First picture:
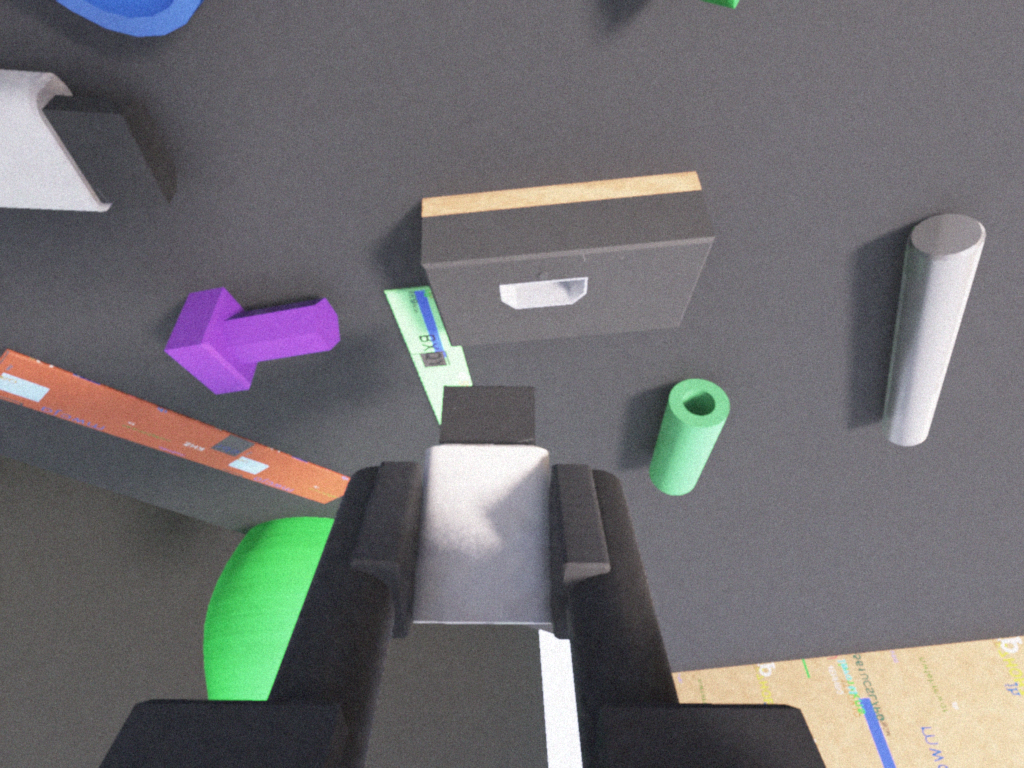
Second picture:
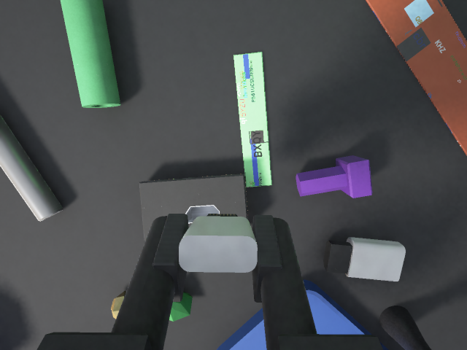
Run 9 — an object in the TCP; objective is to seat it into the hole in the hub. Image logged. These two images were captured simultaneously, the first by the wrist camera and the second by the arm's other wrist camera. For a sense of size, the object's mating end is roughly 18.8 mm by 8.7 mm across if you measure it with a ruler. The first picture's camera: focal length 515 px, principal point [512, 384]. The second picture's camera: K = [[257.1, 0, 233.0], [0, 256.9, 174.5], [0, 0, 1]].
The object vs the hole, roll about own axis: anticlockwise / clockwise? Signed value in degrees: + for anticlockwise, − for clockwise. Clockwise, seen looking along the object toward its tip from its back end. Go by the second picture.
-5
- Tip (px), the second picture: [222, 222]
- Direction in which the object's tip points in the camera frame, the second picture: [-0.02, -0.03, 1.00]
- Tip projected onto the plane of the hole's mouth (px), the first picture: [485, 298]
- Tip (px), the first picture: [489, 394]

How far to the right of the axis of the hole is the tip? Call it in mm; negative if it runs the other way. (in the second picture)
14

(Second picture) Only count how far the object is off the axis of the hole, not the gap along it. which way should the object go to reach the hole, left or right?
left
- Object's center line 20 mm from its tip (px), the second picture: [220, 233]
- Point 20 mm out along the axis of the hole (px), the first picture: [551, 369]
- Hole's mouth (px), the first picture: [543, 294]
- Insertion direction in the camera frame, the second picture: [0.05, -0.03, 1.00]
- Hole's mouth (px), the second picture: [202, 214]
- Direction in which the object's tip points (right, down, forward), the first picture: [0.01, -0.90, 0.44]
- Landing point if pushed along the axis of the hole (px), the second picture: [226, 213]
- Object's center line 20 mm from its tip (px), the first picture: [486, 486]
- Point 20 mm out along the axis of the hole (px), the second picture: [195, 221]
